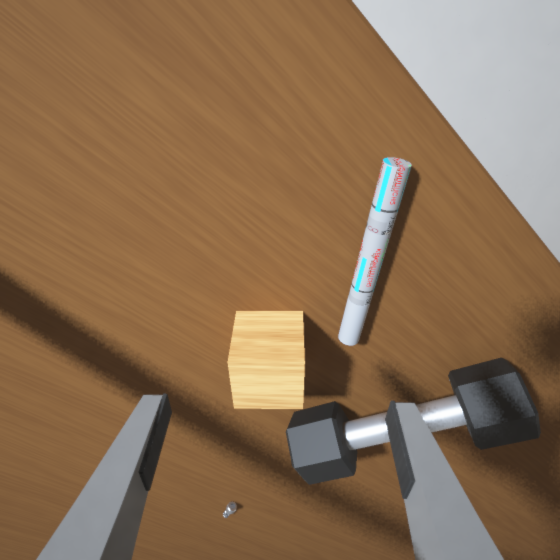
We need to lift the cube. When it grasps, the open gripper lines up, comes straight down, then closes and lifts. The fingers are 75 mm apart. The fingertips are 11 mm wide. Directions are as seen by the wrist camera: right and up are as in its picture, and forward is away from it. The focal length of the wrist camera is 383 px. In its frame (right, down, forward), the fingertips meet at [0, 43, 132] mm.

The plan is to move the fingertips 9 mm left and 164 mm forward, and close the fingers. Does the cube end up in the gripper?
Yes

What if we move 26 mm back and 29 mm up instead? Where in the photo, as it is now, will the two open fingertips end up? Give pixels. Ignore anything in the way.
[143, 328] and [413, 336]

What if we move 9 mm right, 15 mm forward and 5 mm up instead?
[203, 376] and [398, 382]
